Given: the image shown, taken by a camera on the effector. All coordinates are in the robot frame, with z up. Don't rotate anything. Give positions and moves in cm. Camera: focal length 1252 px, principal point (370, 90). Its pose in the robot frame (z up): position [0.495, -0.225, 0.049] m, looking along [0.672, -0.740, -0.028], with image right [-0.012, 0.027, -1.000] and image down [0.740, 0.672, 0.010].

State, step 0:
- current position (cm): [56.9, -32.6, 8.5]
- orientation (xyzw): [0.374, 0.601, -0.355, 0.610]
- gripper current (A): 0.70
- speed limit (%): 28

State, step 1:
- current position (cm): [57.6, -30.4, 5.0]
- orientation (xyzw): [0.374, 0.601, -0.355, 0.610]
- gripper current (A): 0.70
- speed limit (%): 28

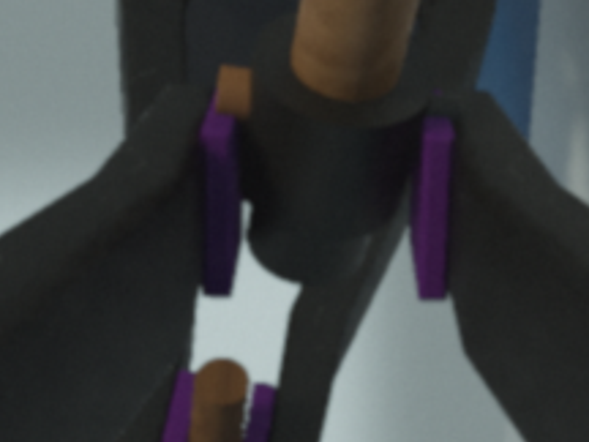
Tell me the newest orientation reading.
[0.374, 0.601, -0.355, 0.610]
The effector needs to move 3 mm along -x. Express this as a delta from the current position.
[-0.3, 0.0, 0.0]
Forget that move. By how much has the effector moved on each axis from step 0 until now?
[0.7, 2.2, -3.5]
